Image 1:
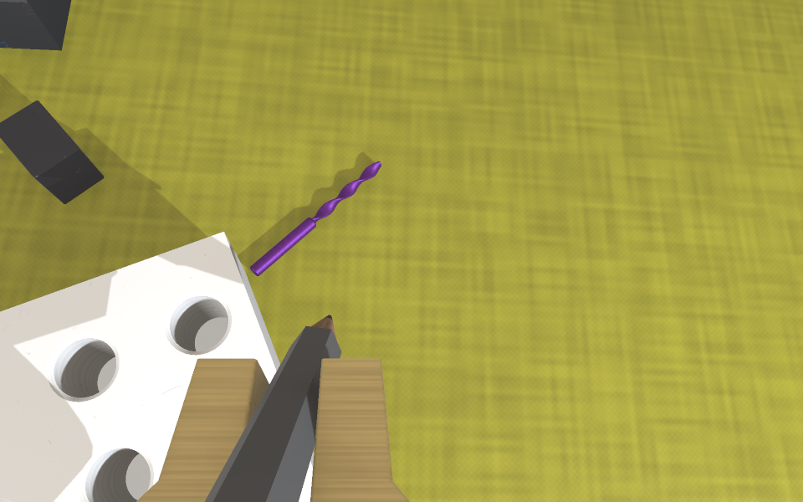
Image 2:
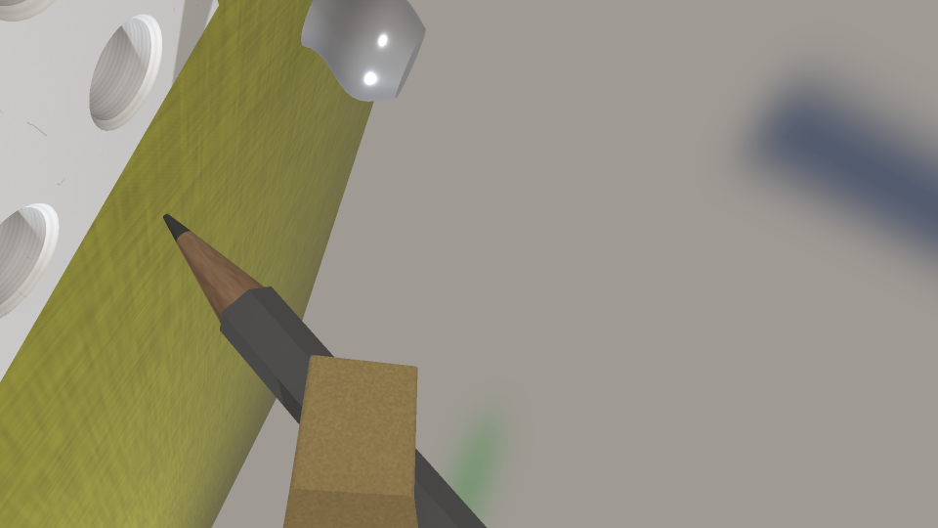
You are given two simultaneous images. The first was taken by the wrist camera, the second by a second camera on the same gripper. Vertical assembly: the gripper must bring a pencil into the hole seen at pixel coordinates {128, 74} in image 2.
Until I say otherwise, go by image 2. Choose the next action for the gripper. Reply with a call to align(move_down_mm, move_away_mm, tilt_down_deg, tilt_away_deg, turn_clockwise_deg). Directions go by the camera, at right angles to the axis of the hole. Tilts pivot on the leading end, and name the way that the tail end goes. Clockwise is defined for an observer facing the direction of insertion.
align(-17.3, -27.9, -20, 22, 0)
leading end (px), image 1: (329,317)
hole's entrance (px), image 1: (198,322)
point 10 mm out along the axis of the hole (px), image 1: (188,313)
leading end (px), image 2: (165,216)
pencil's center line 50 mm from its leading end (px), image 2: (348,426)
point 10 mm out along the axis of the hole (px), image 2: (200,107)
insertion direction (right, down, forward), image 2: [-0.90, -0.41, -0.13]
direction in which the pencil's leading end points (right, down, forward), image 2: [-0.69, -0.68, 0.24]
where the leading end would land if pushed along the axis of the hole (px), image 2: (148,208)
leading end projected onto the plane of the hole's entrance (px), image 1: (329,319)
